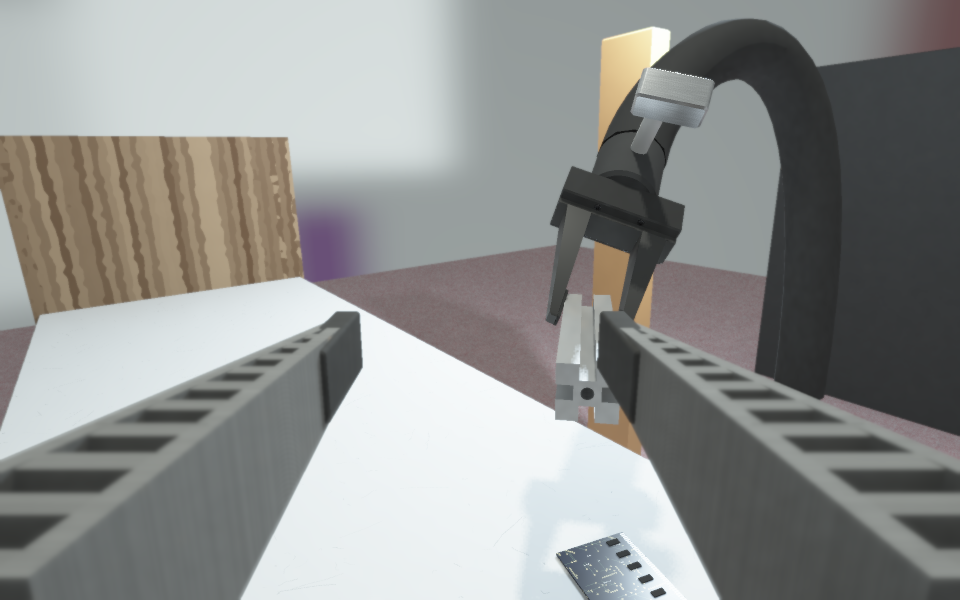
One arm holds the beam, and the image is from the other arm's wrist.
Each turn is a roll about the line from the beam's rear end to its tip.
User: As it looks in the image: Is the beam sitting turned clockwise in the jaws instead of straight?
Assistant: no
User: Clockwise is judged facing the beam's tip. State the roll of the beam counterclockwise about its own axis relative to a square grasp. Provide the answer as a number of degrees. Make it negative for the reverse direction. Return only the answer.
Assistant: 20
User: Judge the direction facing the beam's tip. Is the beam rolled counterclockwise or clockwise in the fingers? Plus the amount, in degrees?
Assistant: counterclockwise, 20°
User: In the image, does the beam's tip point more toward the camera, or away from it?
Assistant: toward
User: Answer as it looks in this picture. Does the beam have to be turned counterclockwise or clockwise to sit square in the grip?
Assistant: clockwise
